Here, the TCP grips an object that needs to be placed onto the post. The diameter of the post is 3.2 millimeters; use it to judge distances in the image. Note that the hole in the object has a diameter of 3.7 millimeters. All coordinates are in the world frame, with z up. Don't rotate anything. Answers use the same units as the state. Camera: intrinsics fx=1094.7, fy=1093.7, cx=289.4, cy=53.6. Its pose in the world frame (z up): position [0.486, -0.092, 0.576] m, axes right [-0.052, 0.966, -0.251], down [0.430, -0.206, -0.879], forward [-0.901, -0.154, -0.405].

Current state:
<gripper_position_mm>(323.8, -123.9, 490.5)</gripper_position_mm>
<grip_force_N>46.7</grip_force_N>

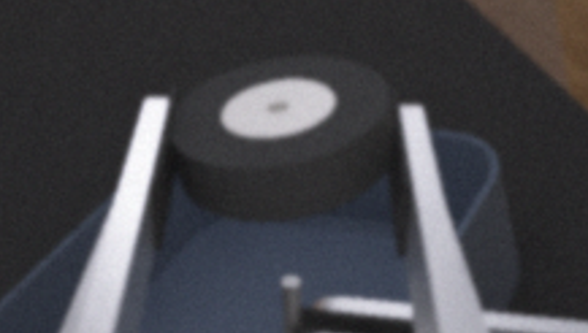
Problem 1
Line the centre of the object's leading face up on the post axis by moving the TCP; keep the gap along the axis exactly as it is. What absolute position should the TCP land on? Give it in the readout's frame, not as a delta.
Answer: (324.9, -123.9, 490.5)
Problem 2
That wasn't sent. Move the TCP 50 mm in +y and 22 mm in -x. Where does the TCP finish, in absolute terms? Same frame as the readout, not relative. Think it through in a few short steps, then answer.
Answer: Now at (323.8, -123.9, 490.5)
Move by (-22.0, 50.0, 0.0)
x: 323.8 - 22.0 = 301.8
y: -123.9 + 50.0 = -73.9
z: 490.5 + 0.0 = 490.5
Final answer: (301.8, -73.9, 490.5)
